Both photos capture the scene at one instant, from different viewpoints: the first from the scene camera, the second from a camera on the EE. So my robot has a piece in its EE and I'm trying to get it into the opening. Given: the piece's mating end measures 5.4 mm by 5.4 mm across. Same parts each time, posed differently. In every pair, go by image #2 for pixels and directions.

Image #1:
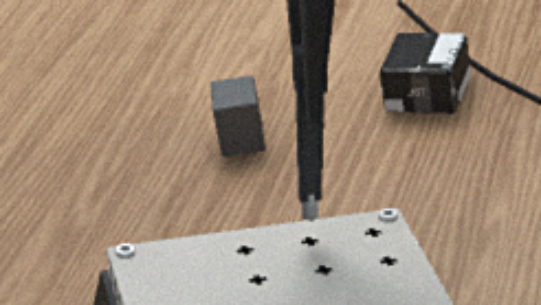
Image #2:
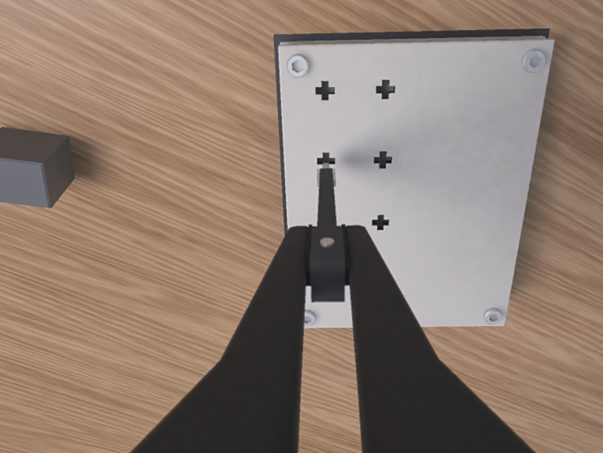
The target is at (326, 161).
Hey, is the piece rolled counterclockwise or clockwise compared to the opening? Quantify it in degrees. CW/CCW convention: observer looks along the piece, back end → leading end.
0 deg
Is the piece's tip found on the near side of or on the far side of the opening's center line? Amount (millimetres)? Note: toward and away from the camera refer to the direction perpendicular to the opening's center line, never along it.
0.0 mm
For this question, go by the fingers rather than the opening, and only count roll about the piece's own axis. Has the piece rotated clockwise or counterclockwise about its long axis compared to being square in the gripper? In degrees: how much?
0 deg
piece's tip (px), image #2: (326, 171)
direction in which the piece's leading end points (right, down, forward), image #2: [0.01, -0.45, 0.89]

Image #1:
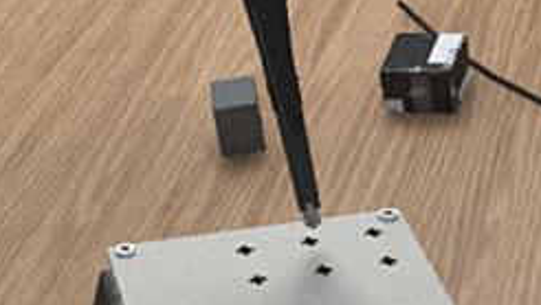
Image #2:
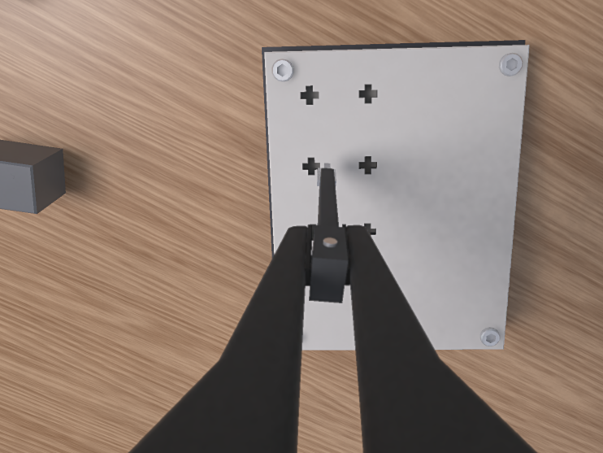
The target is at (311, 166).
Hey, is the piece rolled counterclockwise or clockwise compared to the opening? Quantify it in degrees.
clockwise, 7 deg
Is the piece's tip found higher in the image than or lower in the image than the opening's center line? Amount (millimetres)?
0.0 mm
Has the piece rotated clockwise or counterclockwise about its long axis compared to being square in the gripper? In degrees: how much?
clockwise, 6 deg
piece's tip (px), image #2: (326, 171)
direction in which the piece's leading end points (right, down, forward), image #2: [0.01, -0.45, 0.89]

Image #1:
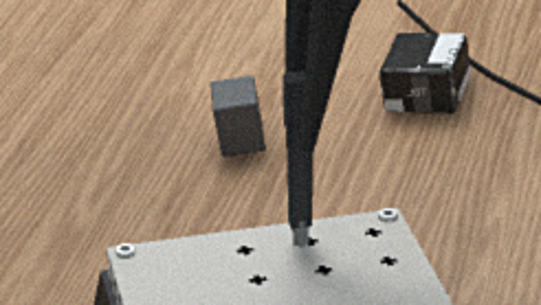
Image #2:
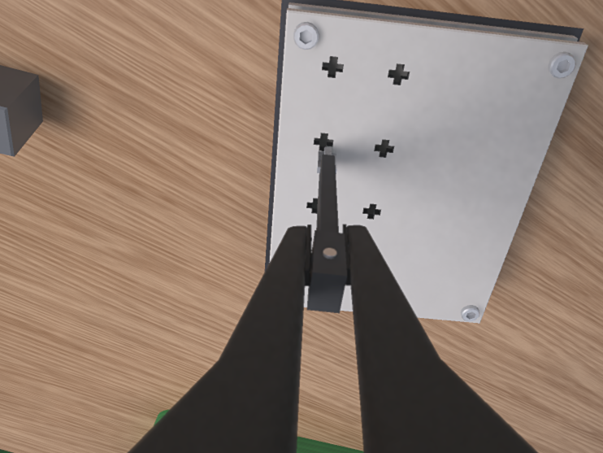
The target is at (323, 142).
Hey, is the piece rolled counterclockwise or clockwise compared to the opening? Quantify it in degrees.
clockwise, 1 deg
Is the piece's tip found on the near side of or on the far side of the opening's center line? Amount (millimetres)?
far side, 3.8 mm
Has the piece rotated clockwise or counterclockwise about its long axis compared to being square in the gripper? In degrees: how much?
clockwise, 8 deg
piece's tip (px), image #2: (326, 155)
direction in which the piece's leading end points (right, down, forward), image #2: [0.02, -0.56, 0.83]

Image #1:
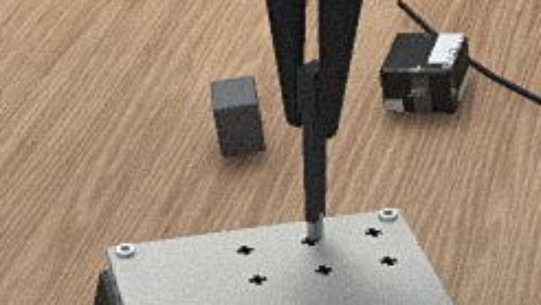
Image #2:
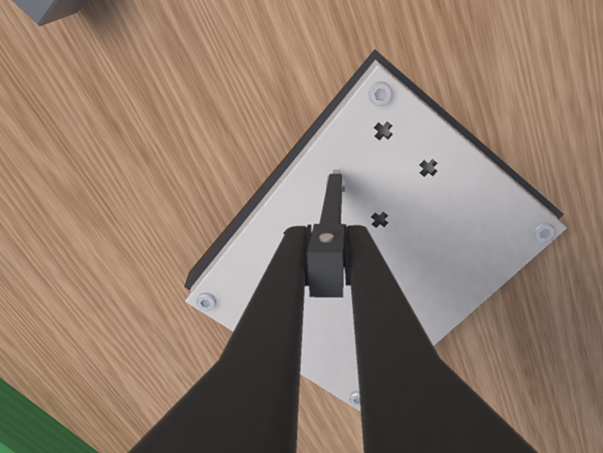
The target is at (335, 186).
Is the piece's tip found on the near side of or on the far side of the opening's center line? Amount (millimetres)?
near side, 2.7 mm
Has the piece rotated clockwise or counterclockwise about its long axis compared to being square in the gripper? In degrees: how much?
counterclockwise, 1 deg
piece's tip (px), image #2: (336, 178)
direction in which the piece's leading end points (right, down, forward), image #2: [0.07, -0.40, 0.91]

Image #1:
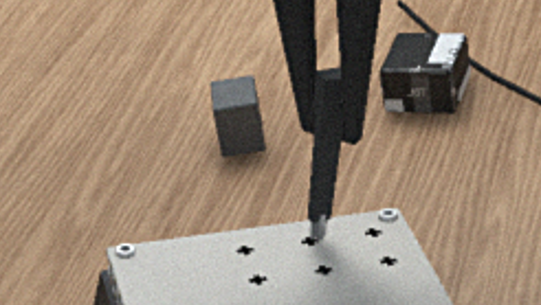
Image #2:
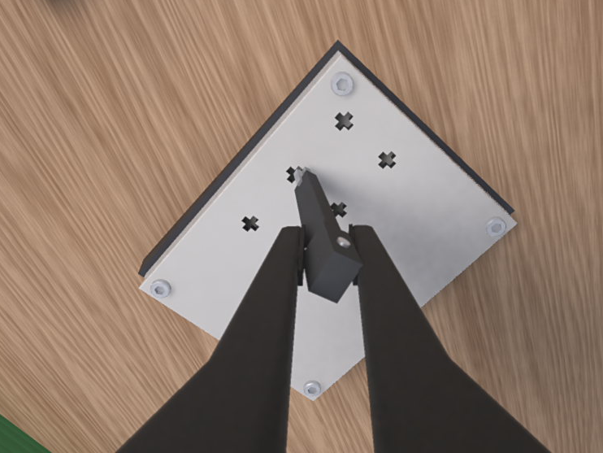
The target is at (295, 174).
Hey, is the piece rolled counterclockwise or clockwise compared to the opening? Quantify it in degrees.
counterclockwise, 11 deg
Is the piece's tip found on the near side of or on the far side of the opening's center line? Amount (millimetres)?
near side, 0.8 mm
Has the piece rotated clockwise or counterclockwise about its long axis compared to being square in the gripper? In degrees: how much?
clockwise, 31 deg
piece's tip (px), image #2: (302, 174)
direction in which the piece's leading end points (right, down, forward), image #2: [-0.12, -0.43, 0.90]

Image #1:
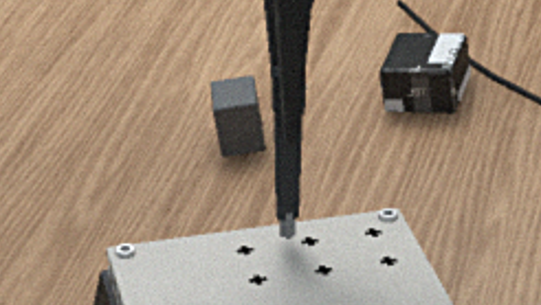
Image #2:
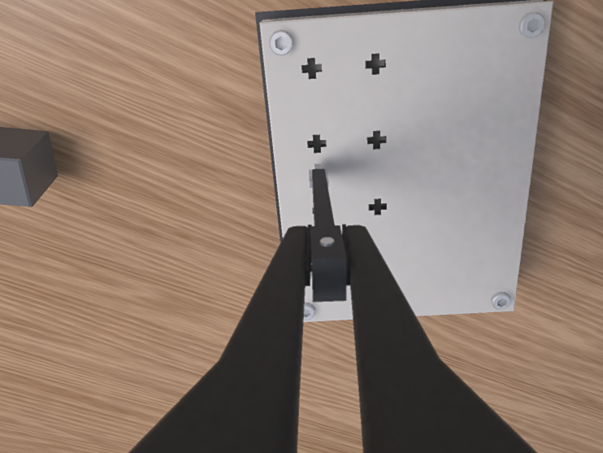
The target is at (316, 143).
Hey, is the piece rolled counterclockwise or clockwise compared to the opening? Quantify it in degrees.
clockwise, 3 deg
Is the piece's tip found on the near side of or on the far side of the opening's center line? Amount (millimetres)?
far side, 7.7 mm
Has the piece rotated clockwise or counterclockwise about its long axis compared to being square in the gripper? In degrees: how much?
0 deg
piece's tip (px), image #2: (317, 172)
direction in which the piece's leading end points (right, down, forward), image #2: [-0.03, -0.45, 0.89]
